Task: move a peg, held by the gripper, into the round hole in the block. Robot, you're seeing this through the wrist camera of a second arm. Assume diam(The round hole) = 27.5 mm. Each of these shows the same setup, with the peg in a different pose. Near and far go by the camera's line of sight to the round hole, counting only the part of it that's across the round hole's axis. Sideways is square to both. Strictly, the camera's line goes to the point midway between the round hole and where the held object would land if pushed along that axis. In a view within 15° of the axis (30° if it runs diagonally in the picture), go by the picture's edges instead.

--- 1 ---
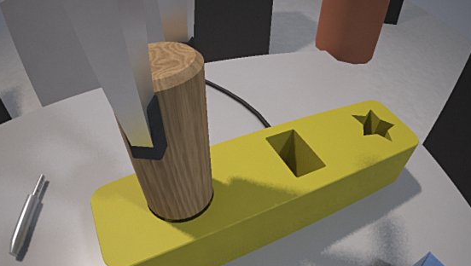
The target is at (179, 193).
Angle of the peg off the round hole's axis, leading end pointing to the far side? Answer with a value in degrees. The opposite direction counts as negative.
0

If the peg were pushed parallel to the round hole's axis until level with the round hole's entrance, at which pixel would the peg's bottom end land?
(179, 193)

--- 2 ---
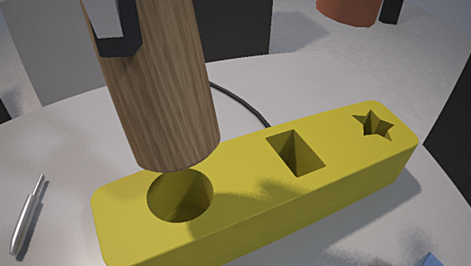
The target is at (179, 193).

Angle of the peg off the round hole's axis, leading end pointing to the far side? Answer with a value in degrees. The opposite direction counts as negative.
-16

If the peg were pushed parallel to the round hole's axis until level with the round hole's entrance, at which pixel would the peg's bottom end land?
(189, 204)

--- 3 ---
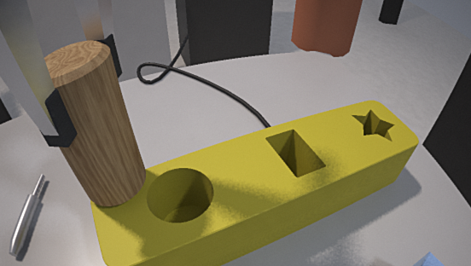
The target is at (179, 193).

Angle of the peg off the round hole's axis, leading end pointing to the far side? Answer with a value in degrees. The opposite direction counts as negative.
0

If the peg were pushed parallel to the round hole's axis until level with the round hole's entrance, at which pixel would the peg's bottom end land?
(118, 185)

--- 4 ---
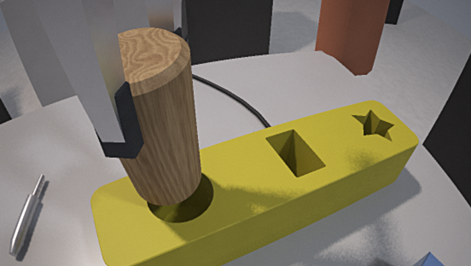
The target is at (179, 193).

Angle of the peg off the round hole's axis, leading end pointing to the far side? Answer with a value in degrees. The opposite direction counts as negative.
10

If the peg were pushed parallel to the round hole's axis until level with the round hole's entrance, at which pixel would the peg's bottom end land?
(170, 186)

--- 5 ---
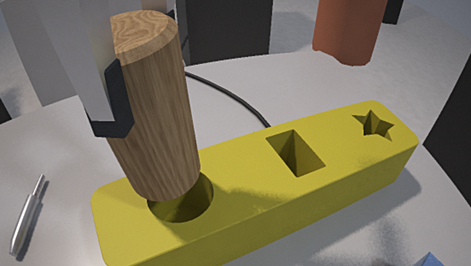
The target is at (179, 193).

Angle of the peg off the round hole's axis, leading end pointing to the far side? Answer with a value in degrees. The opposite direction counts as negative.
5

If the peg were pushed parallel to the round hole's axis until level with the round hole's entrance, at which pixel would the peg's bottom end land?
(170, 191)

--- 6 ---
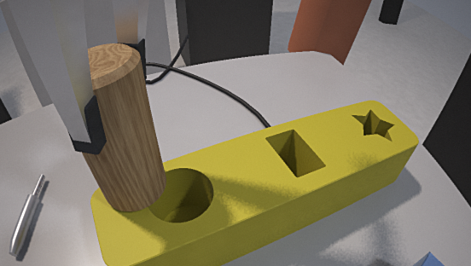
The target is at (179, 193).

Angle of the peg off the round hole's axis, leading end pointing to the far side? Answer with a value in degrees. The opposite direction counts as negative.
0

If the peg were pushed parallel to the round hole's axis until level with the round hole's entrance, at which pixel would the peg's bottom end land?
(135, 187)

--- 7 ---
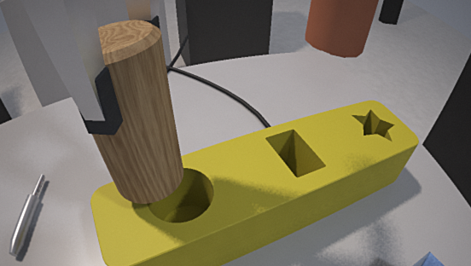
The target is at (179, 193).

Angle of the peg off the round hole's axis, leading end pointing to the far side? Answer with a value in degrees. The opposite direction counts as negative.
0

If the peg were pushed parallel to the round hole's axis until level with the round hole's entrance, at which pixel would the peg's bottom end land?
(154, 189)

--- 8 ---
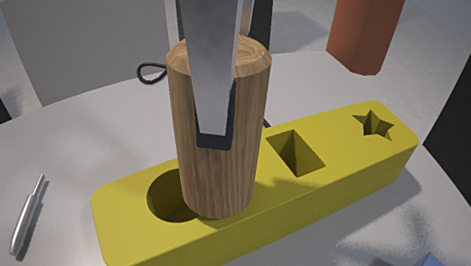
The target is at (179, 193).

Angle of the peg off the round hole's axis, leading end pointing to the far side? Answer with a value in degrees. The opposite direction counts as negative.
-2

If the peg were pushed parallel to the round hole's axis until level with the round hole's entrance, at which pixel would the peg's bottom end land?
(217, 196)
